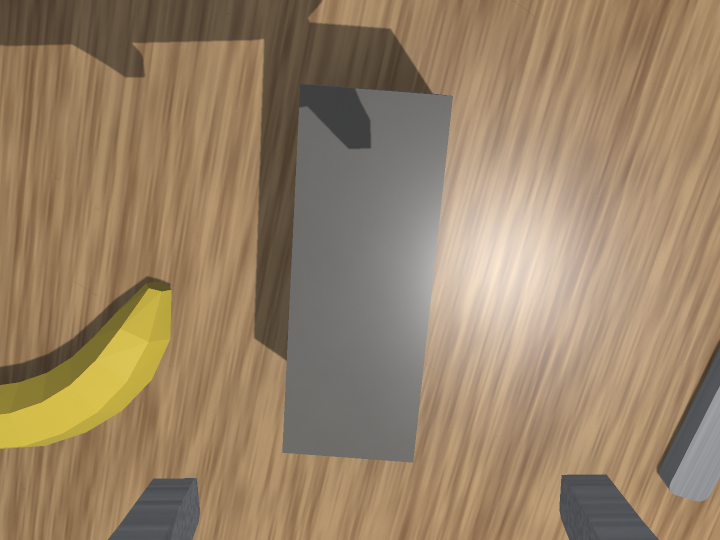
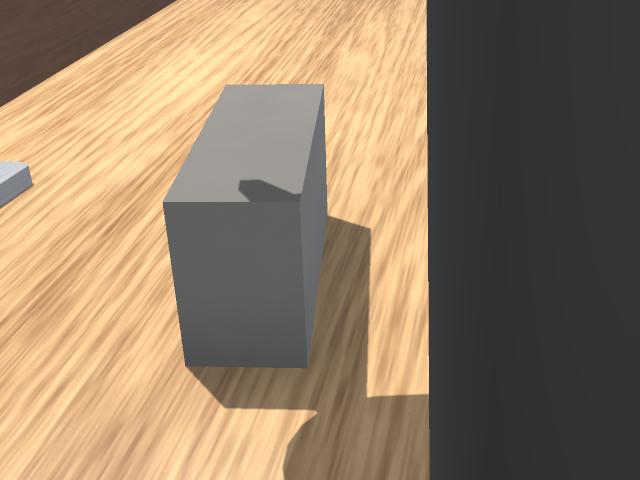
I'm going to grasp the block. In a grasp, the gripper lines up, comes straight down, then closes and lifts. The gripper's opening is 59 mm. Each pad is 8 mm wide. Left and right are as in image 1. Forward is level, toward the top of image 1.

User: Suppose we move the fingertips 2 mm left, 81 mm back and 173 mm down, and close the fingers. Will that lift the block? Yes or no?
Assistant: No
